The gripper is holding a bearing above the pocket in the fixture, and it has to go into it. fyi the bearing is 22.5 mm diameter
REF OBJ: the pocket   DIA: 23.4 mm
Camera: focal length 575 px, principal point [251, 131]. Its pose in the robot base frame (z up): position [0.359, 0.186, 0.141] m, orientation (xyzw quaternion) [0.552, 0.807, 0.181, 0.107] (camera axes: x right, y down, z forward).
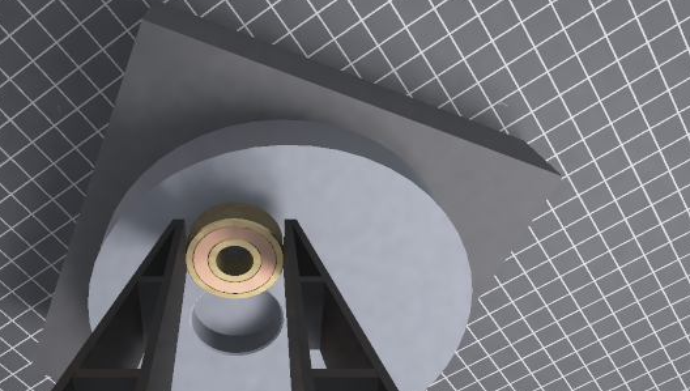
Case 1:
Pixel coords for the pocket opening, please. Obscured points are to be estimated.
[236, 320]
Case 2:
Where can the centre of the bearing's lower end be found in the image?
[235, 242]
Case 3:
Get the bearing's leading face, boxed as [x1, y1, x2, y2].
[188, 202, 282, 280]
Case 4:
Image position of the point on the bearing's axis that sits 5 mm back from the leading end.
[234, 256]
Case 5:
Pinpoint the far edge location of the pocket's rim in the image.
[236, 354]
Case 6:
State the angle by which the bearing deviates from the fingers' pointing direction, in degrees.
0.0
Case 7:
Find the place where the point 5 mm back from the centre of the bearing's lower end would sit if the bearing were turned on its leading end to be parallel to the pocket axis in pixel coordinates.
[235, 255]
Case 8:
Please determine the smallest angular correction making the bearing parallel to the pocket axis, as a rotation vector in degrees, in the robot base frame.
[-1, -2, 0]
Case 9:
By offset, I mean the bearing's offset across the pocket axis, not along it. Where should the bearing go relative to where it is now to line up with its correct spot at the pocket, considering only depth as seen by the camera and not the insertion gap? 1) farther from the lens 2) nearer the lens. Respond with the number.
1
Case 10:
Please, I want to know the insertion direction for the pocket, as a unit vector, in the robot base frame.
[0.00, 0.00, -1.00]
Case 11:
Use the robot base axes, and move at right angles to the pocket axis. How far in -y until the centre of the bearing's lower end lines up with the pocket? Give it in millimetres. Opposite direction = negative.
-9.4
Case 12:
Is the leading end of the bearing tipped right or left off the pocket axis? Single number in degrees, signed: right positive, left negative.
1.6
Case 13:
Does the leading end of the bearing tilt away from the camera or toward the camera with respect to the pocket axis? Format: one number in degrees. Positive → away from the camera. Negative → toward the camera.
-1.5
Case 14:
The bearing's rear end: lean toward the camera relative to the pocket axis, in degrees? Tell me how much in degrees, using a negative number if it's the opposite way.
-1.5
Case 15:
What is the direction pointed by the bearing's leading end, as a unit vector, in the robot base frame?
[-0.03, 0.02, -1.00]
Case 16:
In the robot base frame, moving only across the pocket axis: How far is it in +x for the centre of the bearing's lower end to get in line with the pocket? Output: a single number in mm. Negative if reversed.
23.6
